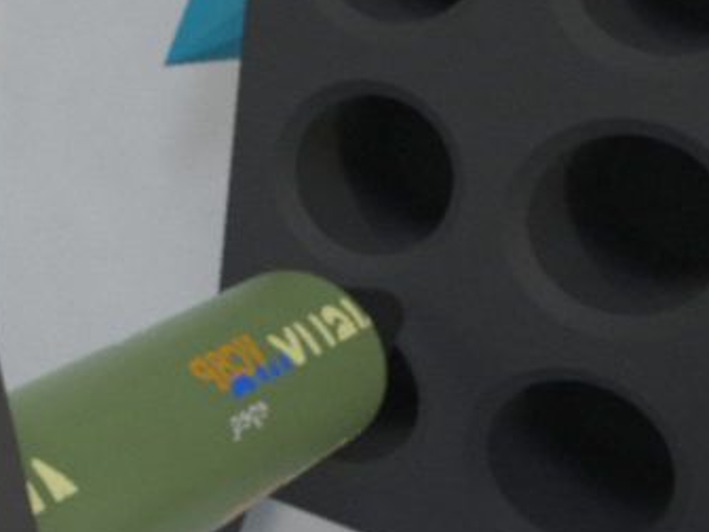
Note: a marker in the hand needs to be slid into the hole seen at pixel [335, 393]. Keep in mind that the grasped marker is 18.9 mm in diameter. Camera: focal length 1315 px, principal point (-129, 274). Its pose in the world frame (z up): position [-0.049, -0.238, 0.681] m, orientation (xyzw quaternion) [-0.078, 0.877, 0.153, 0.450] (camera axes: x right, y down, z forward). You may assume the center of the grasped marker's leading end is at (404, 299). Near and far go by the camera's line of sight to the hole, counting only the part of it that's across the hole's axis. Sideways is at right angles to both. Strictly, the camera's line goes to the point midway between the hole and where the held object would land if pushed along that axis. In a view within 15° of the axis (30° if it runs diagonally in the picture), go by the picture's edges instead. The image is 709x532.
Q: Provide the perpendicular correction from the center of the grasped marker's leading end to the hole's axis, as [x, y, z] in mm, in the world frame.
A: [7.2, 14.8, 1.1]
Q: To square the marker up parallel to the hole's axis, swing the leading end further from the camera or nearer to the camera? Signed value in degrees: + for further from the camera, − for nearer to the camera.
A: 0.1
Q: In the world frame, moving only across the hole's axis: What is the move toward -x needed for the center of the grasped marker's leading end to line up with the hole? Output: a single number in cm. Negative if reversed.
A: -0.72
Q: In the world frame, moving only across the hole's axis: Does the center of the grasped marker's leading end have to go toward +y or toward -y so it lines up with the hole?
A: +y
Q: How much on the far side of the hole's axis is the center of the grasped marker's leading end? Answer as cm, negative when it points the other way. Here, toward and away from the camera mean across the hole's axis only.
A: -1.56
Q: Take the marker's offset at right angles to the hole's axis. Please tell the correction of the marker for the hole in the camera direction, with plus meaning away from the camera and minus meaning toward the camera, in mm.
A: +15.6 mm
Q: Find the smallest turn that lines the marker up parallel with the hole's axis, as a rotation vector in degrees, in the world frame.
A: [0, 0, 0]
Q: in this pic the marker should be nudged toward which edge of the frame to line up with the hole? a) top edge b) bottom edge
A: b
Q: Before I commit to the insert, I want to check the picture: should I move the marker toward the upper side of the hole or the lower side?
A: Move it toward the lower side in the picture.
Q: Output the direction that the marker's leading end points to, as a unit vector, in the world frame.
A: [0.15, 0.00, -0.99]
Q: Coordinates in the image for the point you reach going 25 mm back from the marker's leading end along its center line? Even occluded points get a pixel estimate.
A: (296, 359)
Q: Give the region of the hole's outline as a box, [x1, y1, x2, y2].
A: [264, 319, 412, 468]
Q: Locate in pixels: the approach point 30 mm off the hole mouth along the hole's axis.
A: (202, 476)
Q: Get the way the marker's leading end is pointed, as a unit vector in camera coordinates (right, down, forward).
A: [0.71, -0.24, 0.66]
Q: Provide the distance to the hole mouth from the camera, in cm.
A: 17.3 cm
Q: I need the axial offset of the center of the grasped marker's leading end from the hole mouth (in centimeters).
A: 0.11
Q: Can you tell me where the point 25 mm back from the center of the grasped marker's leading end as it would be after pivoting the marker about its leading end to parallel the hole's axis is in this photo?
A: (297, 359)
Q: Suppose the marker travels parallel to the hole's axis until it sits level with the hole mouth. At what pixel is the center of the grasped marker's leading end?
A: (409, 296)
